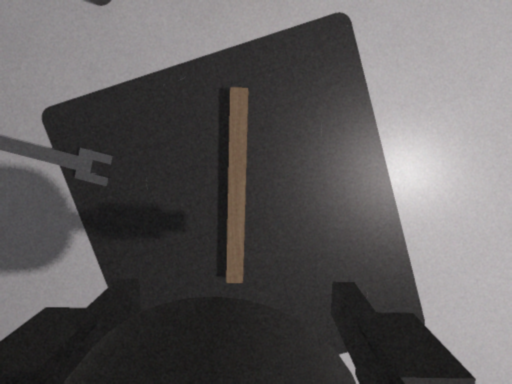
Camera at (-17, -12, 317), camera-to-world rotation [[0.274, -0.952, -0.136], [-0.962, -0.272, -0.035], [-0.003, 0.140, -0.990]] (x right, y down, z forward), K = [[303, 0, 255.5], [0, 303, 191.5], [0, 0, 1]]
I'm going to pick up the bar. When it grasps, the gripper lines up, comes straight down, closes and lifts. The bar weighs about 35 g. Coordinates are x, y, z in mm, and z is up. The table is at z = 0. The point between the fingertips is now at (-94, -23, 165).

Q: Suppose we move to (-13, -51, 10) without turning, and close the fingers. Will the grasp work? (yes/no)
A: no
